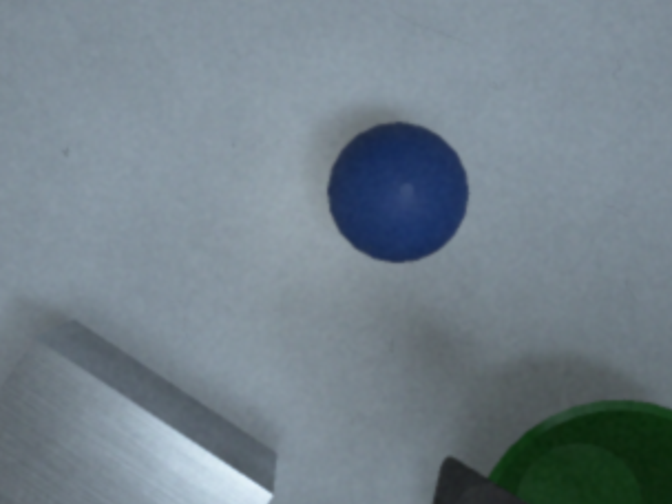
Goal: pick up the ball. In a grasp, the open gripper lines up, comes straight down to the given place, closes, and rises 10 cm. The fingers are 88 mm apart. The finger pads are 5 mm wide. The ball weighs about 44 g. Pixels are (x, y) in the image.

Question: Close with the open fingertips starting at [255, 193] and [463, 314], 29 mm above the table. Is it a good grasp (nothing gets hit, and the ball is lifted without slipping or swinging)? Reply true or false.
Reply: false
